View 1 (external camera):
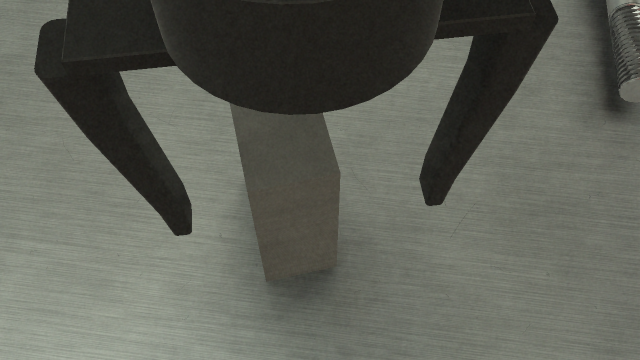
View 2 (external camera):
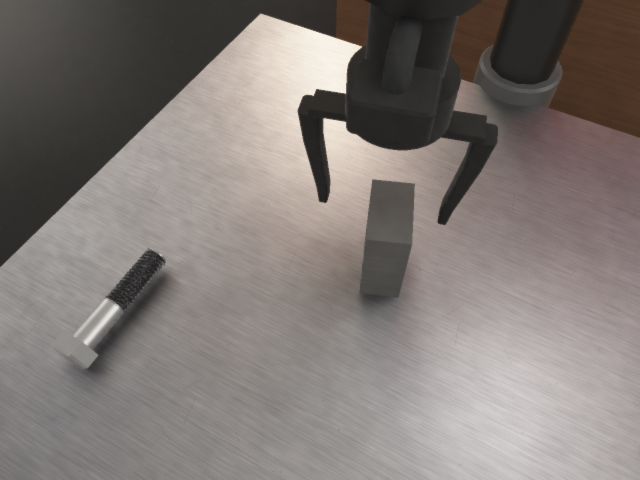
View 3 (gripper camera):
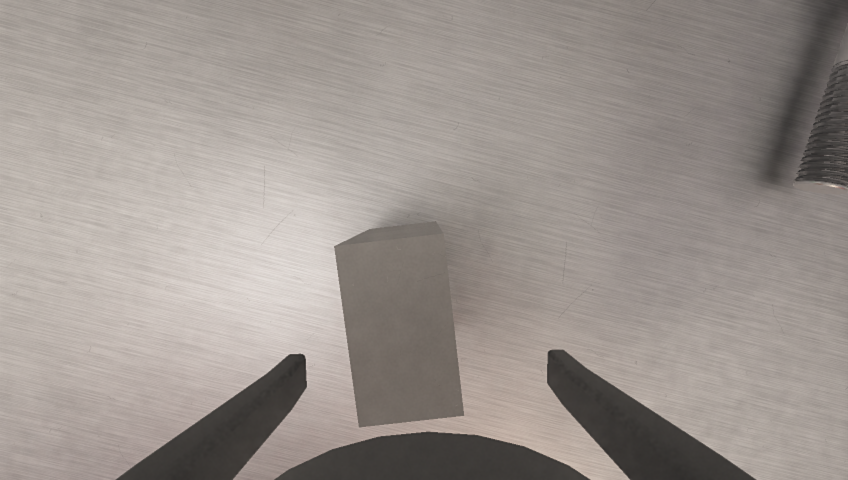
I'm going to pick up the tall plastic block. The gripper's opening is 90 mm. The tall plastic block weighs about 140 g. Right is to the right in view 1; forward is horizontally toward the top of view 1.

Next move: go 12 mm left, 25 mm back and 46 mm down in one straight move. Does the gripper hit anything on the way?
No.
